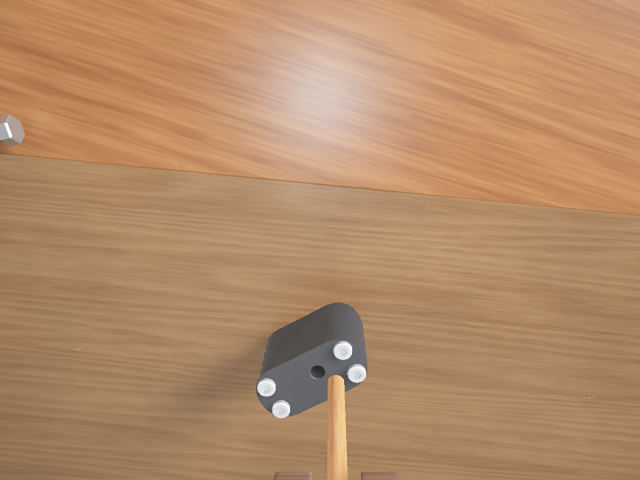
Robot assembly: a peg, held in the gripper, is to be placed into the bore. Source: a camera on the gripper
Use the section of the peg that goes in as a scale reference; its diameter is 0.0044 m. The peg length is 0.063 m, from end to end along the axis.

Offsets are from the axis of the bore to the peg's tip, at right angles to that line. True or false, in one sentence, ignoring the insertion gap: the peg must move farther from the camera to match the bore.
True, it must move farther from the camera.

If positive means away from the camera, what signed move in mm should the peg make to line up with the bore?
+22.1 mm

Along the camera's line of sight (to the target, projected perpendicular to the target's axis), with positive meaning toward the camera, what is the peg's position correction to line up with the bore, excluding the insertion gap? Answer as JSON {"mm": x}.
{"mm": -22.1}

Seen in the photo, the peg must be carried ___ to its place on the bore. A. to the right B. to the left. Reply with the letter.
B

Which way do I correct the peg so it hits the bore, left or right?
left

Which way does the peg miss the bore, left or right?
right
